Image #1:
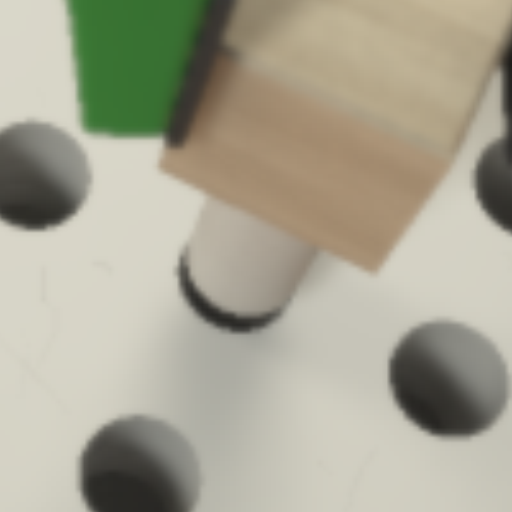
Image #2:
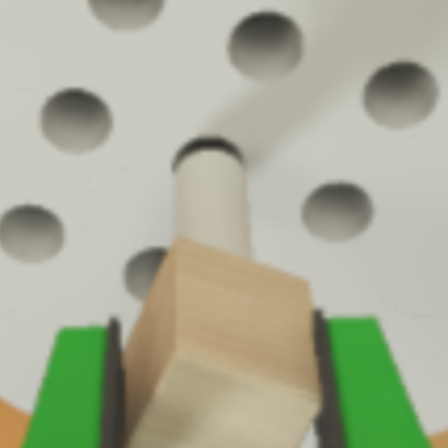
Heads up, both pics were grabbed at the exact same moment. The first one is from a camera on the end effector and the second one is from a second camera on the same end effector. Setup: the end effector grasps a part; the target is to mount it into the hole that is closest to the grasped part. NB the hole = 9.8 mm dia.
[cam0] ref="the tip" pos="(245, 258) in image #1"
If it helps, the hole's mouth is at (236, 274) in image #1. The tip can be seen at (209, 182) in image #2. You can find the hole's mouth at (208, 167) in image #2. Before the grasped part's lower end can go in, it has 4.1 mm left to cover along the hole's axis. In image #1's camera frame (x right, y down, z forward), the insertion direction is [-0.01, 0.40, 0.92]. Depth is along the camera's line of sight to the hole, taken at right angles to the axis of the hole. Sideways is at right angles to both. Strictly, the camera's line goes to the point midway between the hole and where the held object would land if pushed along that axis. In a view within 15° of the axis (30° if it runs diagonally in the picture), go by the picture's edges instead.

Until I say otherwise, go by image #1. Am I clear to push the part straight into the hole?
Yes. It's lined up and straight, so slide it straight in.
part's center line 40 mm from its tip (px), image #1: (343, 60)
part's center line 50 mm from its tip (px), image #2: (220, 433)
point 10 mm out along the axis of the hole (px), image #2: (210, 205)
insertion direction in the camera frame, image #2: [0.05, -0.51, 0.86]
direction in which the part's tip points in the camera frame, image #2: [0.05, -0.51, 0.86]
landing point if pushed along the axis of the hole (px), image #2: (209, 167)
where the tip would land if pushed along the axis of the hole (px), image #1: (237, 274)

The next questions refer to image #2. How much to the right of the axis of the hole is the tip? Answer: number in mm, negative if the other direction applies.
0.1
